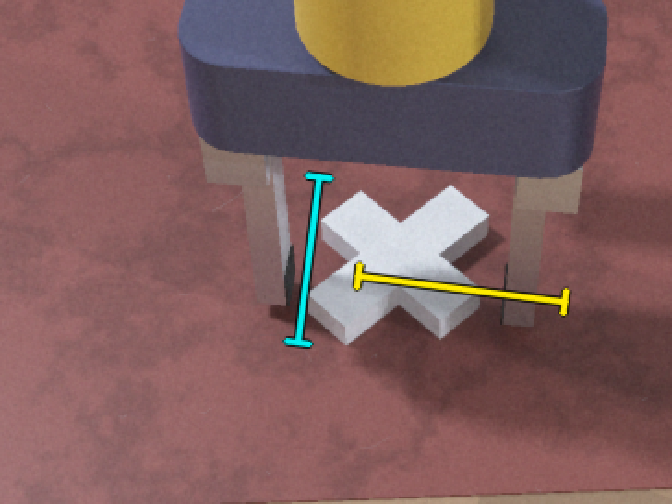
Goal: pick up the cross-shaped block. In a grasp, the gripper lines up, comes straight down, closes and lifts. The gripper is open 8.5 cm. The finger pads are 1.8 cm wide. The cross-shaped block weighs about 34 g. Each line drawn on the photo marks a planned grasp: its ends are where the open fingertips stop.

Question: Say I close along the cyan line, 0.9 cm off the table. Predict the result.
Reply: A finger catches its edge, and pushes it aside.
